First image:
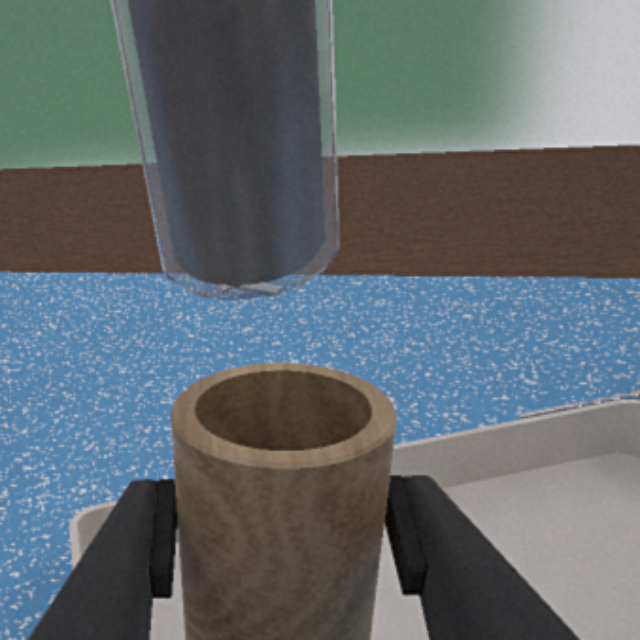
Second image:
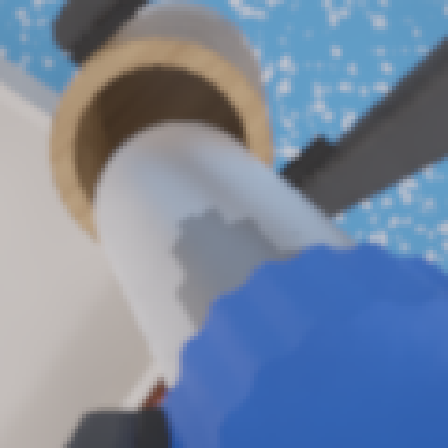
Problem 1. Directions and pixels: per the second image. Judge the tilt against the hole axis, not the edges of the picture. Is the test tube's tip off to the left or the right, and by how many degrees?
The left, 10.4°
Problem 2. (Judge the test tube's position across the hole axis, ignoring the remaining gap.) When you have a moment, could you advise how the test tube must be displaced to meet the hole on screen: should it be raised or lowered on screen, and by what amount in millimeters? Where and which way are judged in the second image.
Raised, 2.4 mm
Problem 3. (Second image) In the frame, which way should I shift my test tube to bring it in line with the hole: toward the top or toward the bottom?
top
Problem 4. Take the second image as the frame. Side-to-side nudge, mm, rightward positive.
-2.5 mm
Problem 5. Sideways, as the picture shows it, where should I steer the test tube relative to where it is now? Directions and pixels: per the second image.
Further left
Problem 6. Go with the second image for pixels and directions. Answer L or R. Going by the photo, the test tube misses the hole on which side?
R
